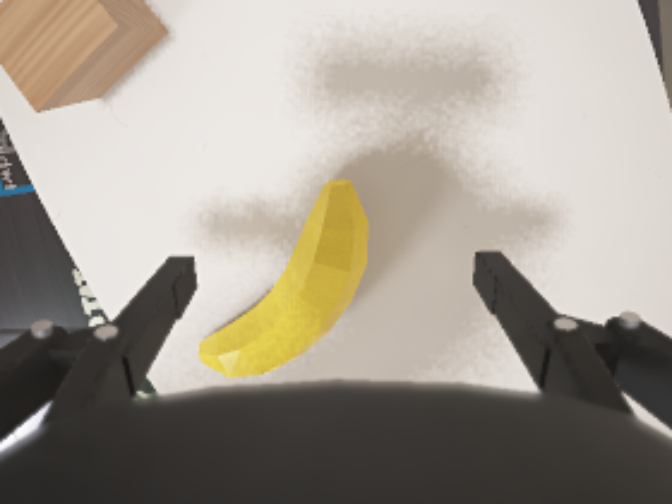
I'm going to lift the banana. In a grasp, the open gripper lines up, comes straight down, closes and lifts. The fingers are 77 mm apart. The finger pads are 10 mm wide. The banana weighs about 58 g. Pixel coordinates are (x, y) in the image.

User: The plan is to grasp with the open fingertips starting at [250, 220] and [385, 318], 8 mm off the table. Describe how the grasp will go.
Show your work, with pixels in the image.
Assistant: Way in: clear.
The fingers overlap it by 20 mm from their tips.
Width at the pads: 35 mm
Once gripped, the pads press on it about 10° from head-on.
Weight: about 58 g
Center of mass: [292, 303], 17 mm horizontally from the middle of where it's gripped
The pads can hold that.
Answer: It's held firmly, and lifts cleanly.
